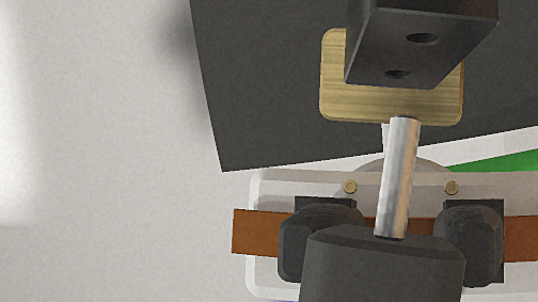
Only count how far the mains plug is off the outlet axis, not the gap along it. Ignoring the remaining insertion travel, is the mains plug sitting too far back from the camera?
No.

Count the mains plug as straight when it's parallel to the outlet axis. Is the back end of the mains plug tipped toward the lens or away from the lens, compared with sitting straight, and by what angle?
Away from the lens, 2°

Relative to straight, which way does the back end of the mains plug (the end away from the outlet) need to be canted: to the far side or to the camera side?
Camera side

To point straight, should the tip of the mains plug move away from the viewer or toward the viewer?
away

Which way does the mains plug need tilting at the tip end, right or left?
Left

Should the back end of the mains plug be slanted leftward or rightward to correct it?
It should be slanted rightward.

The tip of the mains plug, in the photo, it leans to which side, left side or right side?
right
